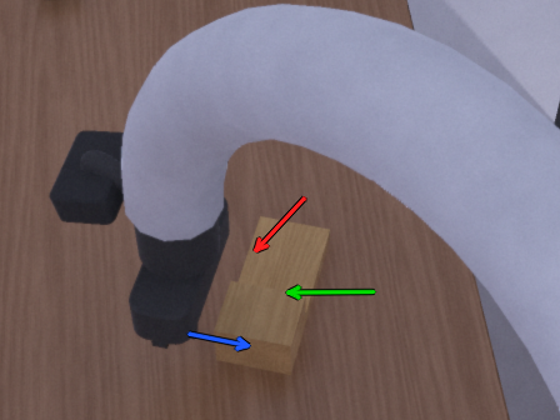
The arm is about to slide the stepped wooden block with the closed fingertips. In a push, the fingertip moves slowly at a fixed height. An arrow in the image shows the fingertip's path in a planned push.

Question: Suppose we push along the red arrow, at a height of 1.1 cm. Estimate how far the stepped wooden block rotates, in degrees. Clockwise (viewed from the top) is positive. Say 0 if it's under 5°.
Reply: -12
